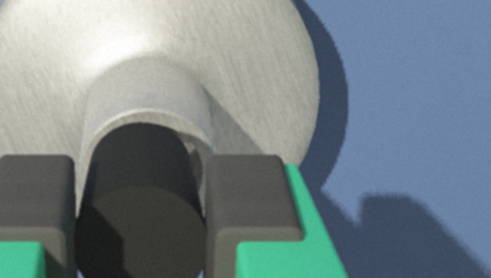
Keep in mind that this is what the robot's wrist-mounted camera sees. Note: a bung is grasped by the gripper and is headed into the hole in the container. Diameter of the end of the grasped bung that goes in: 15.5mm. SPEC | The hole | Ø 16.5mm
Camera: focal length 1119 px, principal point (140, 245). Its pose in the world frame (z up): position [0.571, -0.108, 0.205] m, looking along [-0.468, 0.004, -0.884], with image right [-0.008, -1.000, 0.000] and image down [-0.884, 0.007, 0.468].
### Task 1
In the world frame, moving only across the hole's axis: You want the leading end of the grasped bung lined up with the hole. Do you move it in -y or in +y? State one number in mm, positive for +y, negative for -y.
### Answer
-1.1
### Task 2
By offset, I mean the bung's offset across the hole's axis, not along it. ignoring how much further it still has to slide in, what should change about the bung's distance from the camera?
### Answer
make it farther
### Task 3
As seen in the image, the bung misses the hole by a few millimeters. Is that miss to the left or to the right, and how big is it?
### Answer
To the left, 1.1 mm
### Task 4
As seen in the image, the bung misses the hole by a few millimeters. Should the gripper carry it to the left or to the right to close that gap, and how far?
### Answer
To the right, 1.1 mm
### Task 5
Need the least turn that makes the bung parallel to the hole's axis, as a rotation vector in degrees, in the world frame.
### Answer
[0, 0, 0]
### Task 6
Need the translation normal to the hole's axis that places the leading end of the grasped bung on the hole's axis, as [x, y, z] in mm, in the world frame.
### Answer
[-5.8, -1.1, 0.0]
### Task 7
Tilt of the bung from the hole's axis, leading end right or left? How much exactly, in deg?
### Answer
0.0°
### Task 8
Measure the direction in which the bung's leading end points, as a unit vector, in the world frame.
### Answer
[0.00, 0.00, -1.00]
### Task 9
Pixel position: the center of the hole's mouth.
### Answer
(148, 174)
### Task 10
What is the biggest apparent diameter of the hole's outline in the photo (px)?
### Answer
109
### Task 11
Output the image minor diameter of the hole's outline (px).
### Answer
99
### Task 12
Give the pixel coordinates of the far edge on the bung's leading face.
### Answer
(140, 215)
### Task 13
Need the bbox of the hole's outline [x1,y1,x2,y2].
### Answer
[93, 123, 202, 223]
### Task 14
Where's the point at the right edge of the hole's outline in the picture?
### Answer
(202, 173)
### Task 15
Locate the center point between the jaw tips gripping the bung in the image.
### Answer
(140, 232)
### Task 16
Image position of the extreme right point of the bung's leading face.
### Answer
(191, 169)
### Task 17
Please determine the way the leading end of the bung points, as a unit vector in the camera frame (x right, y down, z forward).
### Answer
[0.00, -0.47, 0.88]
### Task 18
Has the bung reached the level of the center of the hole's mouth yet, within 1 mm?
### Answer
no
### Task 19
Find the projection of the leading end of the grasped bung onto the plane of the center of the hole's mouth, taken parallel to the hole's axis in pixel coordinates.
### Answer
(140, 138)
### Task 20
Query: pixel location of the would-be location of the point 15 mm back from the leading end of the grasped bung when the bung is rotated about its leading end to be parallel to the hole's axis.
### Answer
(140, 217)
